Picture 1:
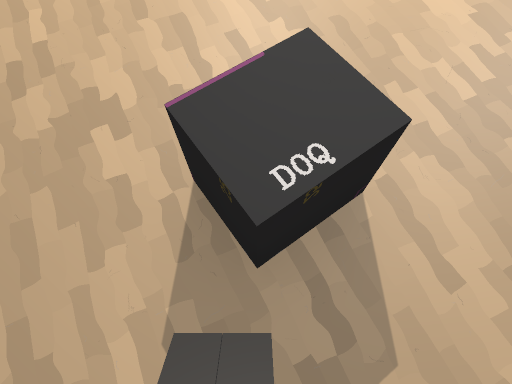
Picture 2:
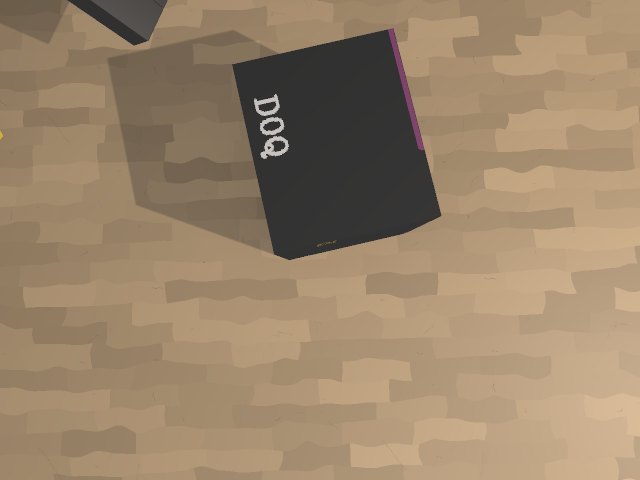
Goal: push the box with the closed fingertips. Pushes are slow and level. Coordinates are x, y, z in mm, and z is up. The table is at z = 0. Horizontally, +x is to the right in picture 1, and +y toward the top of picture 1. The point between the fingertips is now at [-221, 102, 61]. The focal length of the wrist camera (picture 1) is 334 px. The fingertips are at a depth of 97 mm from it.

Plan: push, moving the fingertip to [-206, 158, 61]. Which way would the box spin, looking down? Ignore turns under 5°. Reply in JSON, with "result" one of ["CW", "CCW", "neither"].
{"result": "neither"}
